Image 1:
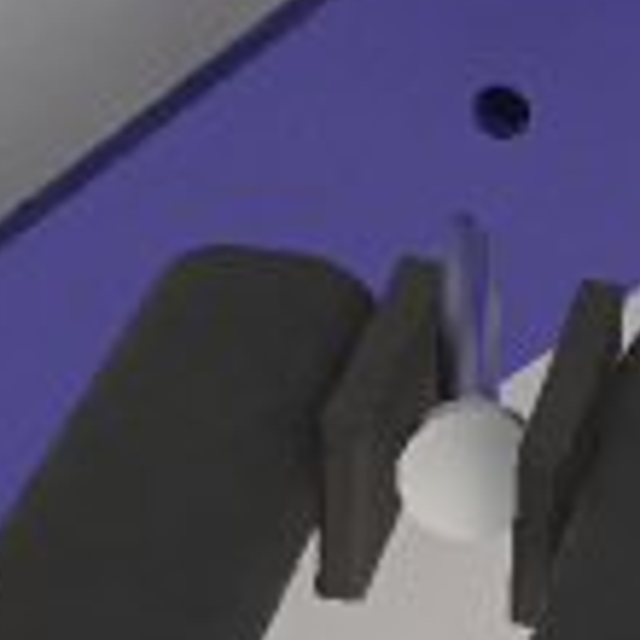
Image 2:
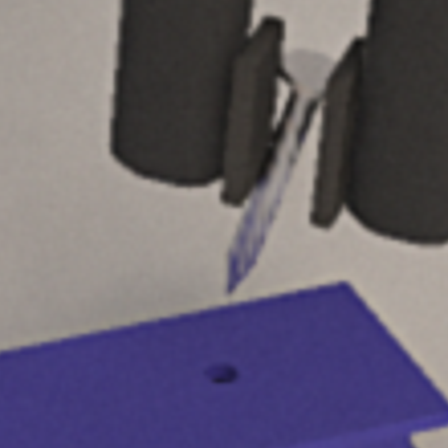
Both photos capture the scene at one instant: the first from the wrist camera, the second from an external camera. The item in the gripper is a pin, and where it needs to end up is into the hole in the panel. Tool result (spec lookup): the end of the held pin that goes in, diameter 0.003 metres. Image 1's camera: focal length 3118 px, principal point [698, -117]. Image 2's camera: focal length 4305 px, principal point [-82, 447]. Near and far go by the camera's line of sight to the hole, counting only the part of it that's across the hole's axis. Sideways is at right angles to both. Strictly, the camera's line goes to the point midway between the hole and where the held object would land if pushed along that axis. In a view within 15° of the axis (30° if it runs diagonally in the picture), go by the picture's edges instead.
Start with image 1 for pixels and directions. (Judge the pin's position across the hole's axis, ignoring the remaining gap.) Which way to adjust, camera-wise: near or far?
Near.
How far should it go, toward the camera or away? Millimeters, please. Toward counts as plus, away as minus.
+1.0 mm
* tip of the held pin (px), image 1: [462, 214]
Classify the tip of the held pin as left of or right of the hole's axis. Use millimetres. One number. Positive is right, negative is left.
0.4
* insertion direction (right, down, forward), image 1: [0.14, -0.36, 0.92]
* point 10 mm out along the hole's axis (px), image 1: [462, 195]
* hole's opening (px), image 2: [221, 373]
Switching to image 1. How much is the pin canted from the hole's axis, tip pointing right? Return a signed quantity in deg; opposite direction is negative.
-11
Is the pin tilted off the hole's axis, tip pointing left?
yes
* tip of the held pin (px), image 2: [227, 294]
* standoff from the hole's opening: 10.1 mm
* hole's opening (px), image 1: [501, 112]
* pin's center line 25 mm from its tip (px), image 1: [471, 458]
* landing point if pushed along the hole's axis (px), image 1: [501, 130]
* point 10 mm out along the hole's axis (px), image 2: [230, 288]
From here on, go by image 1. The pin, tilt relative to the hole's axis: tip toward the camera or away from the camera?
away
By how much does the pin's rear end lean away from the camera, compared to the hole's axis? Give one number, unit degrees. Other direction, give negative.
-7
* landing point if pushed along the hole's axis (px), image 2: [218, 379]
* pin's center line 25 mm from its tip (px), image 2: [310, 83]
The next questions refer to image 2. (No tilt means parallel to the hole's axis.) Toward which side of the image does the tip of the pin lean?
Left
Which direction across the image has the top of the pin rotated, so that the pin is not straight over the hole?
Right
